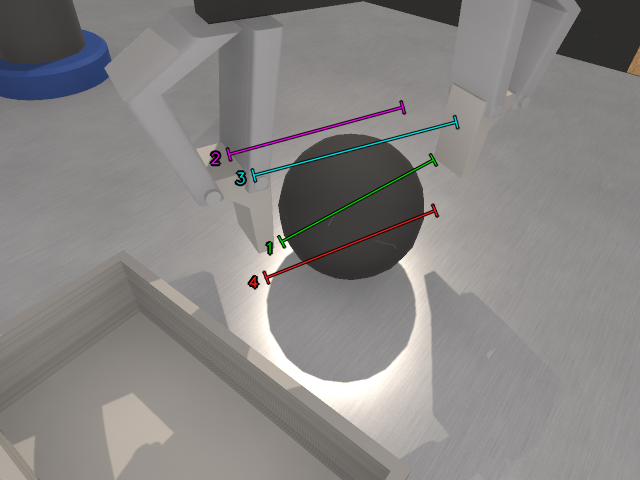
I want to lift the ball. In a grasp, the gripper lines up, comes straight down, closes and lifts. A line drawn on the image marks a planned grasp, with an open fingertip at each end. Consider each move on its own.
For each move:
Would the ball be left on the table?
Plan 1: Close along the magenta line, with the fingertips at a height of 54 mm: Yes.
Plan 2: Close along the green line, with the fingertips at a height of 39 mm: No.
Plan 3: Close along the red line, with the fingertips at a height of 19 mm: No.
